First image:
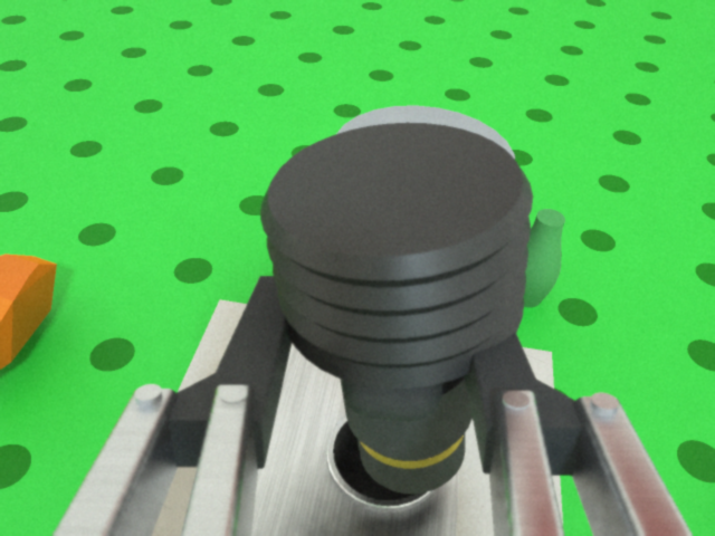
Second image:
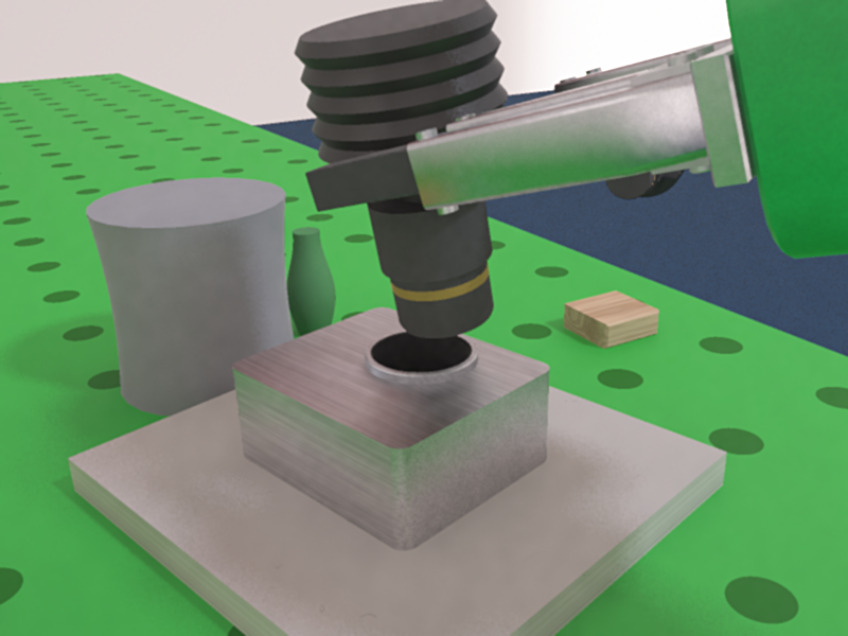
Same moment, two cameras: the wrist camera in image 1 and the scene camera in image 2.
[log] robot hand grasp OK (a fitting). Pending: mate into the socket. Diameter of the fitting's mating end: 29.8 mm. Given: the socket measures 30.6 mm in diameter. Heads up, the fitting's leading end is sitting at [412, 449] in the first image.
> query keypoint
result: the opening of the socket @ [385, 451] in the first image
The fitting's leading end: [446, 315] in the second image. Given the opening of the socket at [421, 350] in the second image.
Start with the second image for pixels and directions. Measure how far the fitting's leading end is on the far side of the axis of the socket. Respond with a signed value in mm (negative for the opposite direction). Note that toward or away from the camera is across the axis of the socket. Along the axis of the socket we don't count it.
2
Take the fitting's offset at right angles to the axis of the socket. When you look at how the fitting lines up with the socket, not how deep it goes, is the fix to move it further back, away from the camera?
No
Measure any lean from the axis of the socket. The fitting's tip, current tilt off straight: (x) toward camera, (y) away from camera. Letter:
y
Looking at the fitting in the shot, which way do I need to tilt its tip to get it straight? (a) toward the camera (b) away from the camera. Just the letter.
a
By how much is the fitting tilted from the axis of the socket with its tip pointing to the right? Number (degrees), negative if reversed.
8
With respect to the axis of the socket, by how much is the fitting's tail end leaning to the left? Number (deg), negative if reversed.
8
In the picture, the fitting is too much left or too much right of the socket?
Too much right
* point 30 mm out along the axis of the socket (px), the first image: [394, 391]
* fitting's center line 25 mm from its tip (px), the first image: [408, 391]
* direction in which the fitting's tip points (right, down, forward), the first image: [0.10, 0.78, 0.62]
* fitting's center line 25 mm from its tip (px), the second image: [433, 241]
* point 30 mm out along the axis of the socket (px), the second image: [418, 258]
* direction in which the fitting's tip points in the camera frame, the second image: [0.17, 0.88, 0.44]
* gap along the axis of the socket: 10 mm
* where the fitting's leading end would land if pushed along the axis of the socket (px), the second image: [447, 346]
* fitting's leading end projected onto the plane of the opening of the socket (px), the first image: [408, 468]
